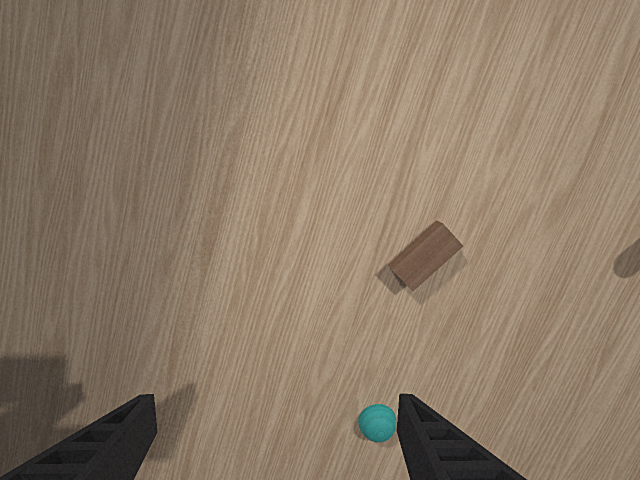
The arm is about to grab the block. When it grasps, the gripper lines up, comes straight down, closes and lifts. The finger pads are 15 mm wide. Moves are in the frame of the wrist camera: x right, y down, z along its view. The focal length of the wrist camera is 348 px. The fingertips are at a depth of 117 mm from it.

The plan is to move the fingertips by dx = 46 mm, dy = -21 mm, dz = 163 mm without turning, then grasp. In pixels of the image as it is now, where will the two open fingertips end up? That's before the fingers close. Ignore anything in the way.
(309, 285) and (409, 286)

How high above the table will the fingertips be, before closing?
3 mm

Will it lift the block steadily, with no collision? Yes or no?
No
